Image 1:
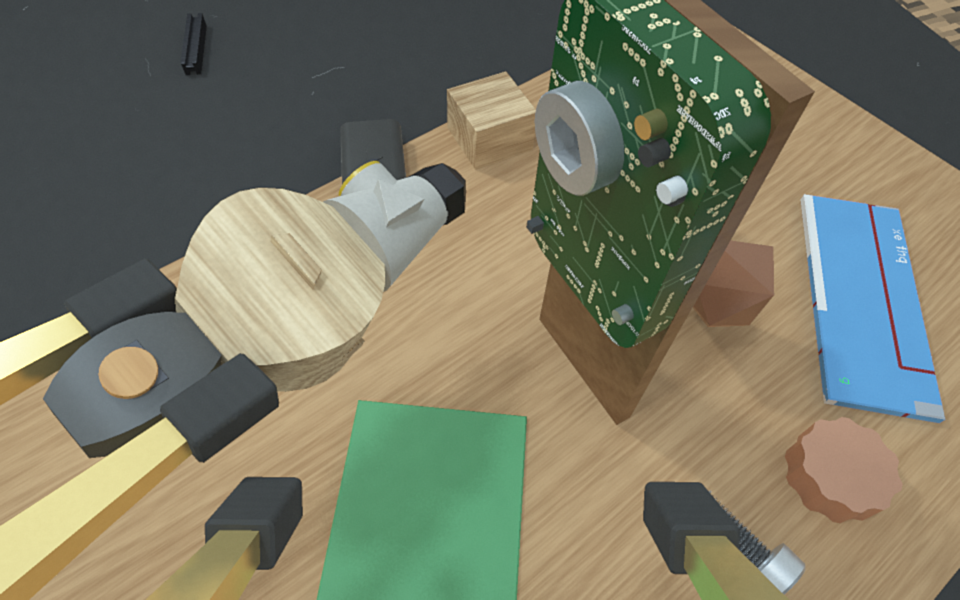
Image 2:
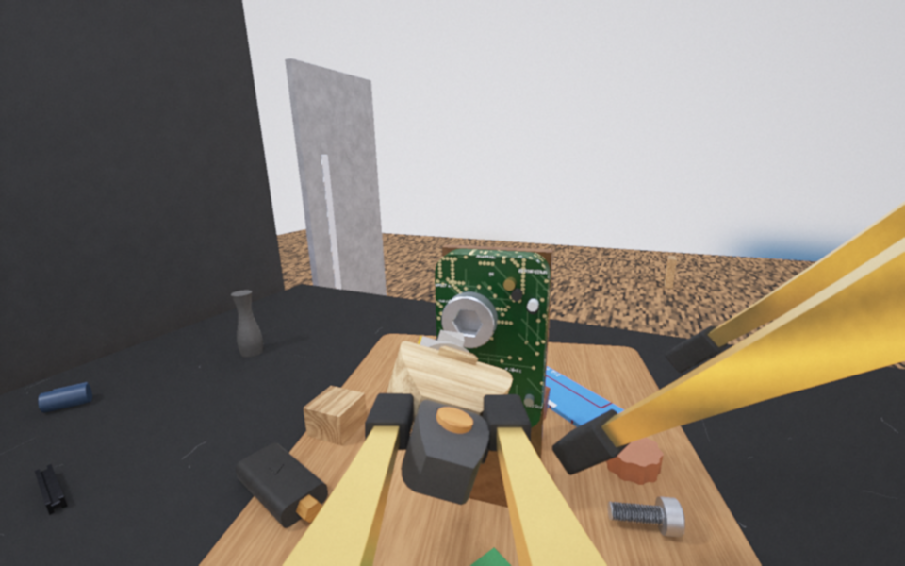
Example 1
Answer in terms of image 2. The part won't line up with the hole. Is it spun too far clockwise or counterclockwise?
It's spun 17° too far clockwise.
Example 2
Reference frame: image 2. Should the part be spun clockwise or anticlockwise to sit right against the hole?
anticlockwise
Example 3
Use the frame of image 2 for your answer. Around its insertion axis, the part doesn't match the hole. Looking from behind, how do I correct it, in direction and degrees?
Counter-clockwise by 17°
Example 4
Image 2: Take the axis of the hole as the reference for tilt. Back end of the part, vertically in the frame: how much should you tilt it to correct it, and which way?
9°, down
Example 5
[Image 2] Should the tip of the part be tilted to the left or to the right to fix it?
The tip should be tilted to the right.
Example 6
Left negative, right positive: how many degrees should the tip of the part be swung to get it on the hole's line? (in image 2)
18°
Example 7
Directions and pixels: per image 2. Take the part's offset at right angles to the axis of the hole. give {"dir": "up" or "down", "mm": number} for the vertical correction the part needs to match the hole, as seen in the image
{"dir": "down", "mm": 2.4}
